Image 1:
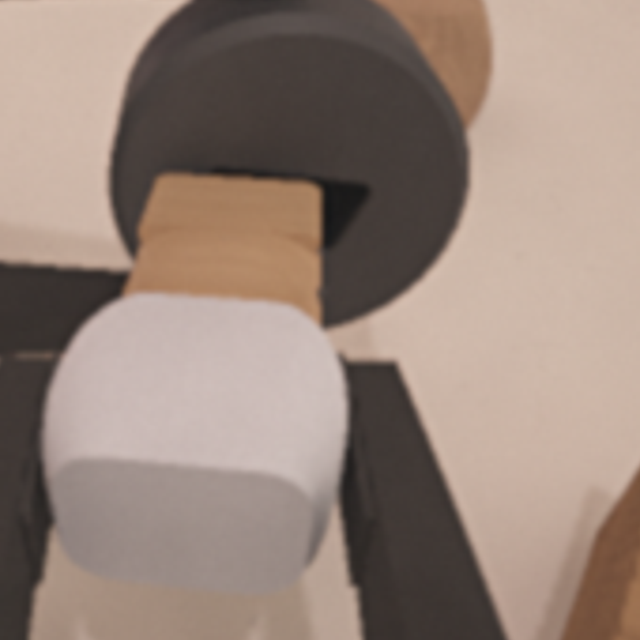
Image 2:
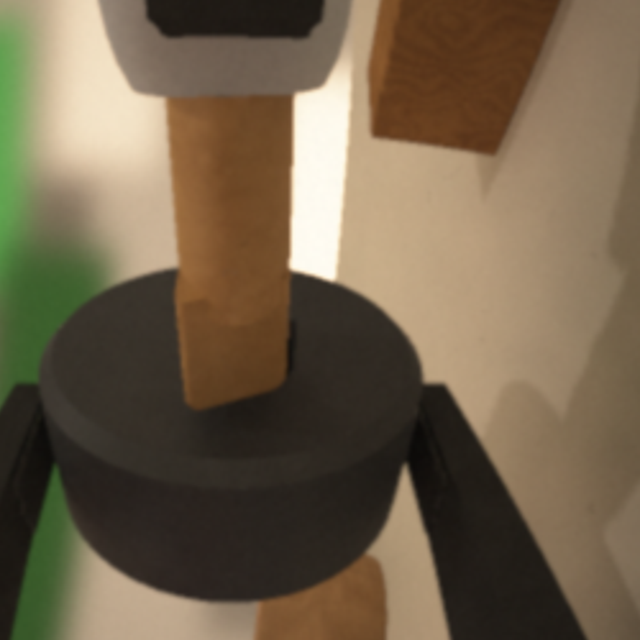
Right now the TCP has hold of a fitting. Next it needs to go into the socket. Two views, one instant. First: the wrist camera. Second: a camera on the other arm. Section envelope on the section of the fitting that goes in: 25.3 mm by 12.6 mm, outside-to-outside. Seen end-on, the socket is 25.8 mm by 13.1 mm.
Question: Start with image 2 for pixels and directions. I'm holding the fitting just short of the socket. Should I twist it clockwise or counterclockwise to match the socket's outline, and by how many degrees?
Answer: Clockwise, 5.6 degrees.

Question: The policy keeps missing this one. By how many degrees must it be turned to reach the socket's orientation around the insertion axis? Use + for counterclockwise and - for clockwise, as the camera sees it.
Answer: -5.6°

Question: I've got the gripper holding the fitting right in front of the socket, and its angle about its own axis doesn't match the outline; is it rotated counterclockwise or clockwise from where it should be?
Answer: It's rotated 5.6° counterclockwise from where it should be.

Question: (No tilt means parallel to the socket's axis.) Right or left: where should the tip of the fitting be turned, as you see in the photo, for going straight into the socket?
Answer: left

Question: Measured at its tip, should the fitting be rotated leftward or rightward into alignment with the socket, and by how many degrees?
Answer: Leftward, 1.8°

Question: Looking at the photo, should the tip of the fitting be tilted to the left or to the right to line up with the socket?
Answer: To the left.

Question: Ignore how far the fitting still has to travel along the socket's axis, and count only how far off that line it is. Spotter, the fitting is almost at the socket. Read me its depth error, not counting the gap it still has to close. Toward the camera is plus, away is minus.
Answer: +8.1 mm

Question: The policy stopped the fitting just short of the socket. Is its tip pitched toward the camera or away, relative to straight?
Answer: Its tip is pitched away from the camera.

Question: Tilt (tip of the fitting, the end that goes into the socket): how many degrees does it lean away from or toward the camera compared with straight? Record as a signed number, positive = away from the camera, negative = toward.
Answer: 6.7°

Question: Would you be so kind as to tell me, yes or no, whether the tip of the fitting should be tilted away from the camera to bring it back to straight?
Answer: No

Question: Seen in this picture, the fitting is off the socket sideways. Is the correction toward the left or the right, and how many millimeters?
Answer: Toward the right, 1.9 mm

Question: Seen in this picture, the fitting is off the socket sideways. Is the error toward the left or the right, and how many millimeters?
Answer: Toward the left, 1.9 mm

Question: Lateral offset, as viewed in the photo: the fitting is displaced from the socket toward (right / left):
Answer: Left
